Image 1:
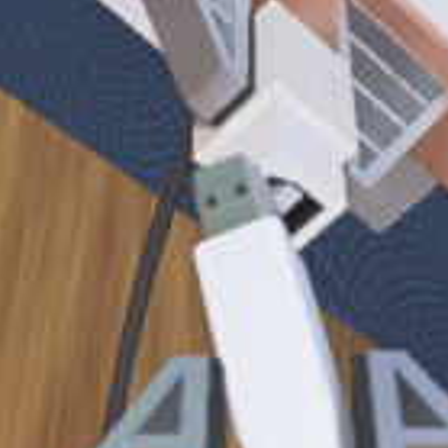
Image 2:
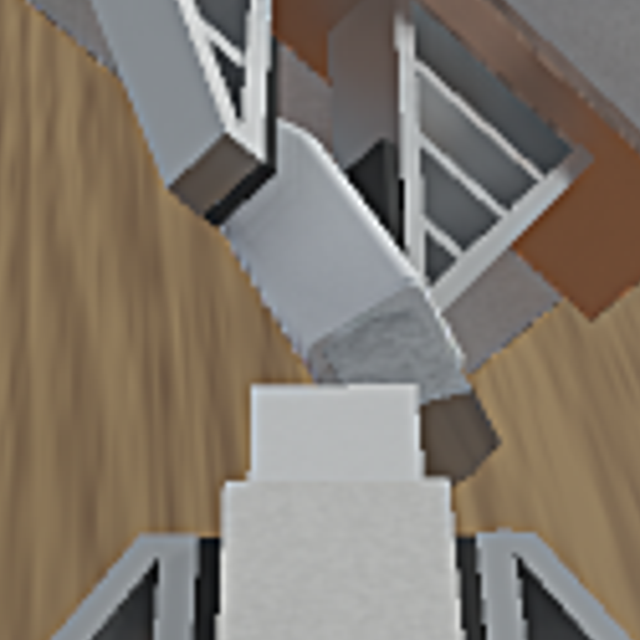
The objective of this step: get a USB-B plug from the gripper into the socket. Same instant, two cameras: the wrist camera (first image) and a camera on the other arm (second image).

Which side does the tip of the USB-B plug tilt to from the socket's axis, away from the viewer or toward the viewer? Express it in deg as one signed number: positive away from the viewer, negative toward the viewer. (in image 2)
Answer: -1

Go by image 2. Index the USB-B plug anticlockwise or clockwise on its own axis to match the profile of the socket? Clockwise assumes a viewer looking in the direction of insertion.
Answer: anticlockwise

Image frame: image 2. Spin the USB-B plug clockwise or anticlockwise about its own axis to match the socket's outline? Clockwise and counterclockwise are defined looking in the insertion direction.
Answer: anticlockwise

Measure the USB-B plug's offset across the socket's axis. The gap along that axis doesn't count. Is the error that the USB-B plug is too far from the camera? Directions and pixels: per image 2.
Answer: Yes

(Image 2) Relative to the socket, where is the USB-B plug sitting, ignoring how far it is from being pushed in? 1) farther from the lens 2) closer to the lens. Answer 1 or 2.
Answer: 1

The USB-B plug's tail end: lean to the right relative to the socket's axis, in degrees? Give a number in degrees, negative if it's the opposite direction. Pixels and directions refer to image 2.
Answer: -18

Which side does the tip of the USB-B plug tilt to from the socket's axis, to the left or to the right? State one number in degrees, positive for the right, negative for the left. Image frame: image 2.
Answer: 18
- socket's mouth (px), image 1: (277, 210)
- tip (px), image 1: (228, 181)
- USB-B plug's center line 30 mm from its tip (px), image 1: (283, 384)
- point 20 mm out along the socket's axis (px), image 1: (280, 308)
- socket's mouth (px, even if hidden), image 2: (334, 457)
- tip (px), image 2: (442, 443)
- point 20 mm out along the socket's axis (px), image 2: (330, 305)
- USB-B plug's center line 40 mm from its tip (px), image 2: (273, 197)
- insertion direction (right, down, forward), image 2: [0.01, 0.58, -0.81]
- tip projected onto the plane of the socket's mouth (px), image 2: (444, 458)
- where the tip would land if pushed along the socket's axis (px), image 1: (228, 172)
